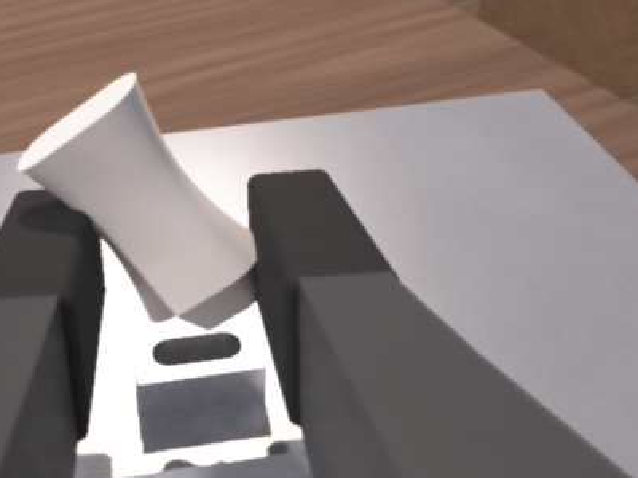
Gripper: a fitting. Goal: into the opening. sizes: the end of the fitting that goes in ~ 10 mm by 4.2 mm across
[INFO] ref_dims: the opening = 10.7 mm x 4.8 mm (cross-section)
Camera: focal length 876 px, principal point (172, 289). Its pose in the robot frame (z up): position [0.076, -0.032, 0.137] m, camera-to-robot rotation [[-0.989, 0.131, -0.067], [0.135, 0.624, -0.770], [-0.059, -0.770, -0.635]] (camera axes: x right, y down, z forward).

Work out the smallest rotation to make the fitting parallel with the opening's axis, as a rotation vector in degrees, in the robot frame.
[-13, -31, 0]

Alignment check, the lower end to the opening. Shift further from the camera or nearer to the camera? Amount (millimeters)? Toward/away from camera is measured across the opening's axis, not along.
1.6 mm further

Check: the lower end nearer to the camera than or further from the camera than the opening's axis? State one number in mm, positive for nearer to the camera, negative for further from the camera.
1.6

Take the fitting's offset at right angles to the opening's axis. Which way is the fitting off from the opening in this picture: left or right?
right

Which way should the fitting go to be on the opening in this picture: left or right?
left

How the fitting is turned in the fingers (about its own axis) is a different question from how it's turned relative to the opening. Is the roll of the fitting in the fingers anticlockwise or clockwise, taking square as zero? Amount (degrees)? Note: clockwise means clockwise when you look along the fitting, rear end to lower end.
3.1° clockwise

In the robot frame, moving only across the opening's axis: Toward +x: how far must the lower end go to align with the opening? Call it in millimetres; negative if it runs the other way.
3.7

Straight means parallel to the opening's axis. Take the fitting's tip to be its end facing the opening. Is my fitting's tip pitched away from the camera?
No.

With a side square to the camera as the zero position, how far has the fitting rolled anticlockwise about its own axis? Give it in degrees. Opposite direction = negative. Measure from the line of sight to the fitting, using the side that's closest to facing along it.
-17.6

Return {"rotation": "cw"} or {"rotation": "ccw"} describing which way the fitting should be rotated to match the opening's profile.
{"rotation": "ccw"}

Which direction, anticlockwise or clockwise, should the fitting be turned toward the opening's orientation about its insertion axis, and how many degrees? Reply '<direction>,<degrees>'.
anticlockwise,5.6

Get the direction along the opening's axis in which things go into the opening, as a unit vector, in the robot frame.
[0.00, 0.00, -1.00]
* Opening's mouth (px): (196, 348)
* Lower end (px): (230, 312)
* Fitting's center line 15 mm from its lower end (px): (149, 212)
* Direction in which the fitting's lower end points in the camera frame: [0.59, 0.70, 0.40]
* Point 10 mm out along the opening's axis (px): (192, 282)
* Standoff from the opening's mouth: 6.8 mm
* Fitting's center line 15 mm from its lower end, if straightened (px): (228, 198)
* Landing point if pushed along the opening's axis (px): (231, 356)
